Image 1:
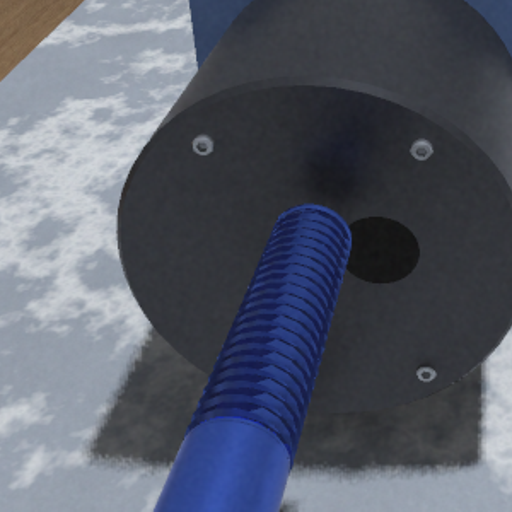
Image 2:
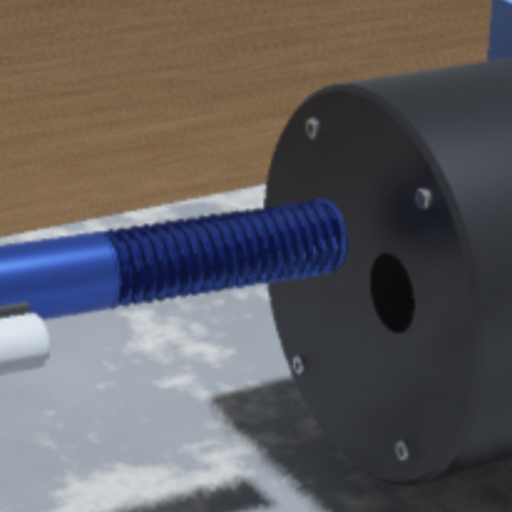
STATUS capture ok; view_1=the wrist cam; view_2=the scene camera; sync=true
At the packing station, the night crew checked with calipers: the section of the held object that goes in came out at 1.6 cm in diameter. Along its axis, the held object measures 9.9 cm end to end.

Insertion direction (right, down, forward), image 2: [0.82, -0.14, 0.55]

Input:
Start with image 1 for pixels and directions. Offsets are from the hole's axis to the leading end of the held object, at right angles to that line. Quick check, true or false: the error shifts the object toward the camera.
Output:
True

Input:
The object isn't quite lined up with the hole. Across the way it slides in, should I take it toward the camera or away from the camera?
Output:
away
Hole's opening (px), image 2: (391,293)
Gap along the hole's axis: 9 mm
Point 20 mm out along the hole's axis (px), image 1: (364,319)
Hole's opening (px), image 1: (378,250)
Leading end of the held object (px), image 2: (329,235)
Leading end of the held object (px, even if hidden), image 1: (313,236)
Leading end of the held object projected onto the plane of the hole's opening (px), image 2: (366,227)
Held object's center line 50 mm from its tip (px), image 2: (111,269)

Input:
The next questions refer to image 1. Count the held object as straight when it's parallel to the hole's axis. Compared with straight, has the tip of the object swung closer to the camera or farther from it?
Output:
farther
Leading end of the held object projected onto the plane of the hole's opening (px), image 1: (322,207)
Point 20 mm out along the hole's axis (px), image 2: (309,311)
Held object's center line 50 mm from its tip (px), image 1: (239,449)
